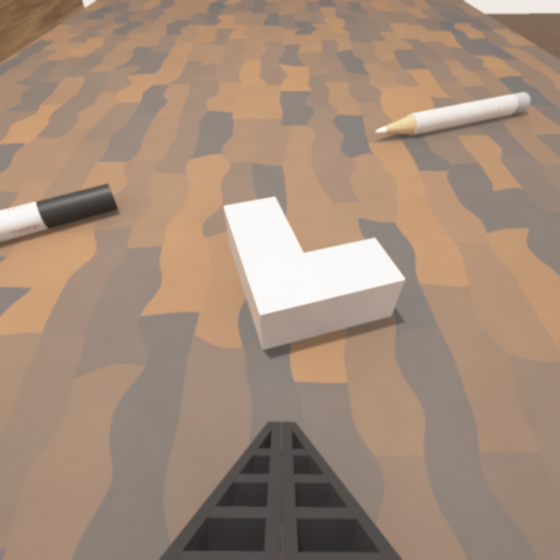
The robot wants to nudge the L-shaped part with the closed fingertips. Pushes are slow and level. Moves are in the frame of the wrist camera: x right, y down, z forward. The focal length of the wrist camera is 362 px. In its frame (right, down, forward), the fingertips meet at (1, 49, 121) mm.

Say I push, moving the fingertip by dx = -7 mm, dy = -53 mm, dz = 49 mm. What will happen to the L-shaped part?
It slides, and turns clockwise by about 30° (seen from above).

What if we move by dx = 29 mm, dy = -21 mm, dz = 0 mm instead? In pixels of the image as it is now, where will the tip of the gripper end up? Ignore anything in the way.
(370, 366)

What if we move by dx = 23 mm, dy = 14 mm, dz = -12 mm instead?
(360, 491)

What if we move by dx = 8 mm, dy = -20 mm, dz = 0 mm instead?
(306, 369)

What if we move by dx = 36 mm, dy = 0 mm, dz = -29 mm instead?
(424, 475)
